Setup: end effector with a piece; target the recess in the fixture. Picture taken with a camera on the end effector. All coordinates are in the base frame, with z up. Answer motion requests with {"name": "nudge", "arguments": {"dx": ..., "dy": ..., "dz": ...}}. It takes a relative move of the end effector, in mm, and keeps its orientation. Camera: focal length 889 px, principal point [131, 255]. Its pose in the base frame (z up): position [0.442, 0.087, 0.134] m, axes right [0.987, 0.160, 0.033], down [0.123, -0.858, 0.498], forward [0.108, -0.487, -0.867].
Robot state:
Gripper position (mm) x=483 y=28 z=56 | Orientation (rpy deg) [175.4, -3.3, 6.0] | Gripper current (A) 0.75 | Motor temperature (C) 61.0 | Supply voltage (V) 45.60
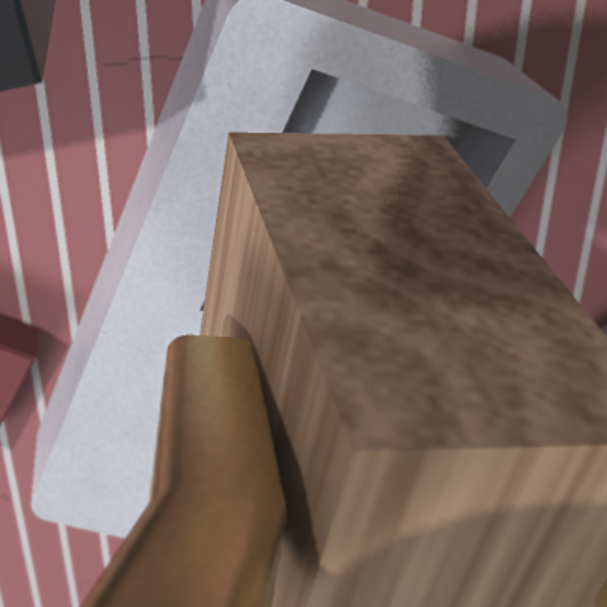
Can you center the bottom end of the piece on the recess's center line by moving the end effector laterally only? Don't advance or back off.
{"name": "nudge", "arguments": {"dx": 8, "dy": 0, "dz": 0}}

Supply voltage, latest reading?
45.60 V

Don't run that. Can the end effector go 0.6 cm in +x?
{"name": "nudge", "arguments": {"dx": 6, "dy": 0, "dz": 0}}
